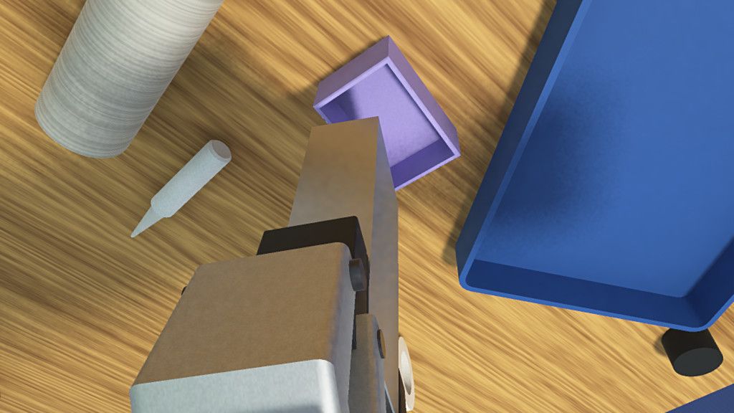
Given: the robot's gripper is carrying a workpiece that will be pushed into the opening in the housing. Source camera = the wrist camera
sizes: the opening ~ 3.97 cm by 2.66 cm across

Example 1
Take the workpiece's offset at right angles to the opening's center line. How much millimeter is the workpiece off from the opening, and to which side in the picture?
9.3 mm to the left

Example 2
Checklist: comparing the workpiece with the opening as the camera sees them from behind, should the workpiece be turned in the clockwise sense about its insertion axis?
No

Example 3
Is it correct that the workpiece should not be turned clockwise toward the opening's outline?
Yes

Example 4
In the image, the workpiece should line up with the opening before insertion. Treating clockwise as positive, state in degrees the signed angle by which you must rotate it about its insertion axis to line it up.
-24°

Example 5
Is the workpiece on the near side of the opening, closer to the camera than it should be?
No

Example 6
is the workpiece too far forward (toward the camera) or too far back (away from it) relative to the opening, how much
too far back, 4.4 mm

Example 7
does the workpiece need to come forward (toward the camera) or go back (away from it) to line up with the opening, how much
forward, 4.4 mm
